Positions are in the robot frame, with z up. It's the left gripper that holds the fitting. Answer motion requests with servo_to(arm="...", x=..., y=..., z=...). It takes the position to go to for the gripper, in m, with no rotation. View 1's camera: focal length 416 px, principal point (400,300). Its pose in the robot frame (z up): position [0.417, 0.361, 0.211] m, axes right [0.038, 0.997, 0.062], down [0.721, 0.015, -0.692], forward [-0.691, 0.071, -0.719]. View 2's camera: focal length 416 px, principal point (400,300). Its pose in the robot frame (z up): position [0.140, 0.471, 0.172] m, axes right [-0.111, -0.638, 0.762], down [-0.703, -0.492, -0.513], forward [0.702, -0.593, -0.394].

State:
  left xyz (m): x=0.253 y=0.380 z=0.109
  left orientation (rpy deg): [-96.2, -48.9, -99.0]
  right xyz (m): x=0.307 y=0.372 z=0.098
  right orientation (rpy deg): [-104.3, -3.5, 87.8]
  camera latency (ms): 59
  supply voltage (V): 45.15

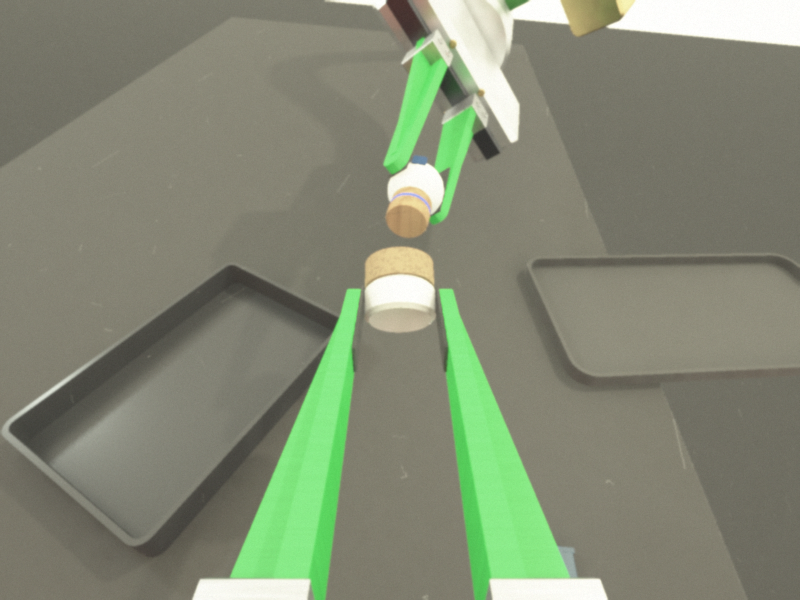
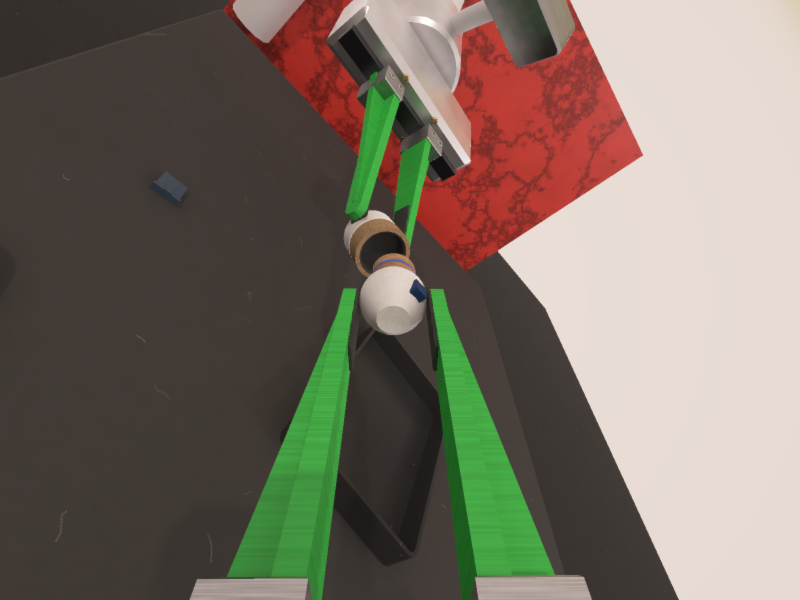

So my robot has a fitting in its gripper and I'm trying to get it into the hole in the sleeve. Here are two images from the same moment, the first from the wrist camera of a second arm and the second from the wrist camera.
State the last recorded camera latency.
59 ms
